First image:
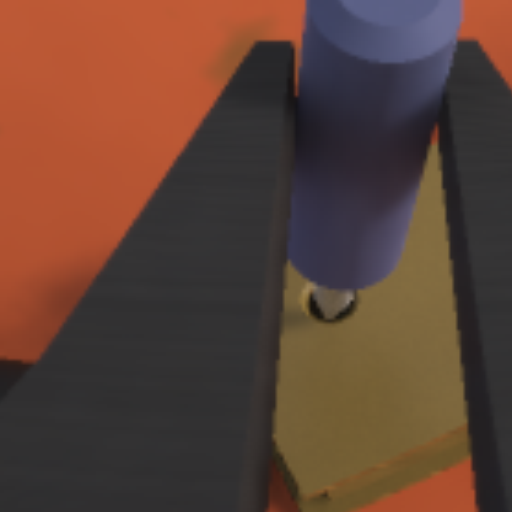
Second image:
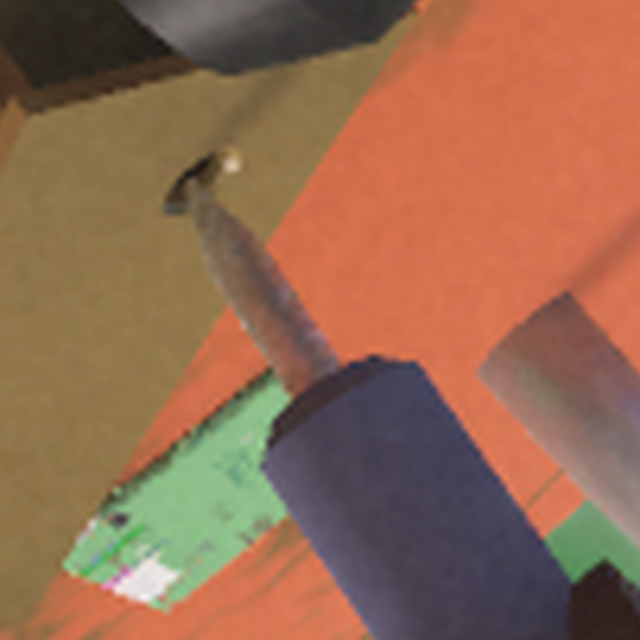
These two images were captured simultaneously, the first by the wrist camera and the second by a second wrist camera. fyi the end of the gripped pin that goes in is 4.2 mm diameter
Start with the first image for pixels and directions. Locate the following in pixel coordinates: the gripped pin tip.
x=328, y=318
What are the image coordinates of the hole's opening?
x=329, y=299
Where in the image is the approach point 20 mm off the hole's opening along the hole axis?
x=323, y=213
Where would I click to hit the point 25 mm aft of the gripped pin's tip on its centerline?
x=347, y=211
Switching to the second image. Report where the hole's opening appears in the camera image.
x=201, y=182
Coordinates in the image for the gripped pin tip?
x=186, y=180
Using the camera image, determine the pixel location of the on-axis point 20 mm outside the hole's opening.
x=382, y=400
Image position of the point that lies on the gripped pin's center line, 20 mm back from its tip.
x=345, y=424
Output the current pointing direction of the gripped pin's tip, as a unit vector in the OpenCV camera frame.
[-0.58, -0.77, 0.26]
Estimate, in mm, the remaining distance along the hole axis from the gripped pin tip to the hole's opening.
0 mm
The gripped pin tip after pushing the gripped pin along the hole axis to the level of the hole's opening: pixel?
x=184, y=178
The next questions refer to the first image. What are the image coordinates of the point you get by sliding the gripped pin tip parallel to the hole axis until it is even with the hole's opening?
x=328, y=318
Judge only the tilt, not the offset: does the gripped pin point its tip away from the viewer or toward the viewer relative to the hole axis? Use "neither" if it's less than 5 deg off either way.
neither
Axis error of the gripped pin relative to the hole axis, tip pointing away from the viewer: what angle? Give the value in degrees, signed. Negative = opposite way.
1
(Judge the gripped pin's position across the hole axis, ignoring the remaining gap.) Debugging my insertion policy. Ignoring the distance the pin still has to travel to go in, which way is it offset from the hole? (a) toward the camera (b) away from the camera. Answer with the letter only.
a
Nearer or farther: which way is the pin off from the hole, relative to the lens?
Nearer
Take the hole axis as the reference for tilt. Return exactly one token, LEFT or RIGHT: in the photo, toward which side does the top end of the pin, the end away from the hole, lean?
RIGHT
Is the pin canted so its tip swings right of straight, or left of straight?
Left
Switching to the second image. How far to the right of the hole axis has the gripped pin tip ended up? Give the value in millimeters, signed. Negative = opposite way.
-1
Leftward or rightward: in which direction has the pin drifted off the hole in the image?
Leftward
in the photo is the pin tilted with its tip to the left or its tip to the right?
right
